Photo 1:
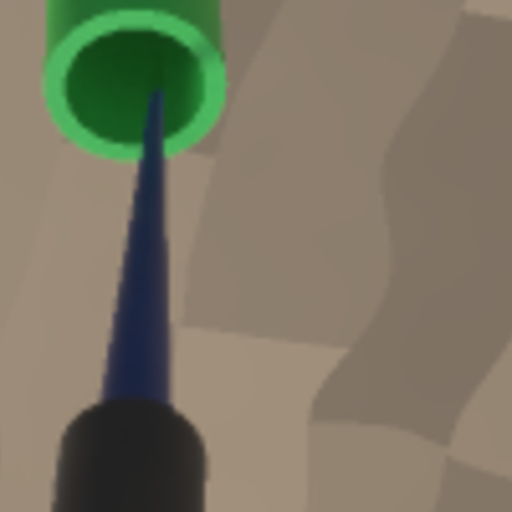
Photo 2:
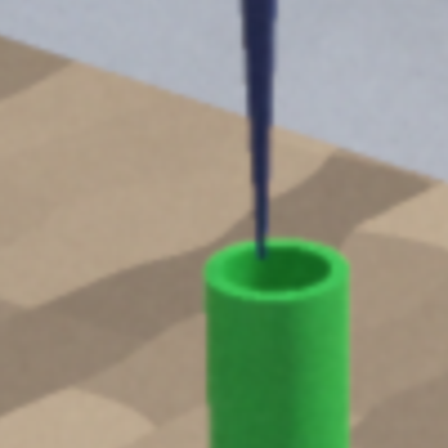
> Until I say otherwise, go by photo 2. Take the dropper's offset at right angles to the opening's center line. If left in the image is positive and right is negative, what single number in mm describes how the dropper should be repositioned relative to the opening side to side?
-2 mm
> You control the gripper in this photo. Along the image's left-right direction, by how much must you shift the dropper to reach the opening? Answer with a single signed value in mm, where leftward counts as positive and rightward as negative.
-2 mm
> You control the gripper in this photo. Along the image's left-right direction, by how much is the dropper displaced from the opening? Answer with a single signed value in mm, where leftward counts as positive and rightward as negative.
+2 mm
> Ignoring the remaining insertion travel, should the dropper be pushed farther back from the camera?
No.
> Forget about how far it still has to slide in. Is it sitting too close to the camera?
No
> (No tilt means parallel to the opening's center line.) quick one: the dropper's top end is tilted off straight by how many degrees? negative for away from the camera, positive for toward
+6°
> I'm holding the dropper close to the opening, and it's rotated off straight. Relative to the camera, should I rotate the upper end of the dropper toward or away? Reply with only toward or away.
away
